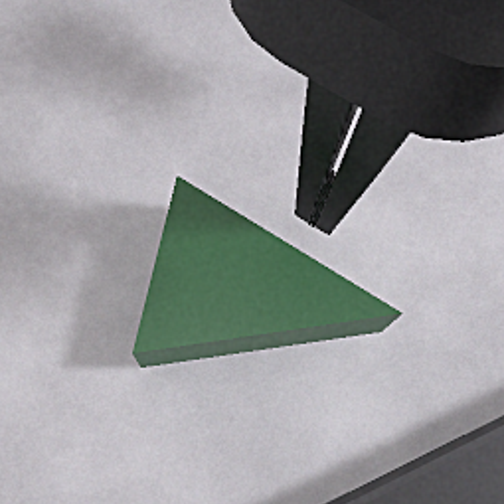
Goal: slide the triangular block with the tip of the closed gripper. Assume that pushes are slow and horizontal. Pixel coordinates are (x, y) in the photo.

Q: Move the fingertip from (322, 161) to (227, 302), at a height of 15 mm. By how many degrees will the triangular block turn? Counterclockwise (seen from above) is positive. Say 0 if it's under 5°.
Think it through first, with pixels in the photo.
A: In the photo, it goes mostly down.
The center of mass is at (235, 290).
The push's line passes through the center of mass.
Pushing down, through the center of mass, slides it with almost no turn.
Answer: 0
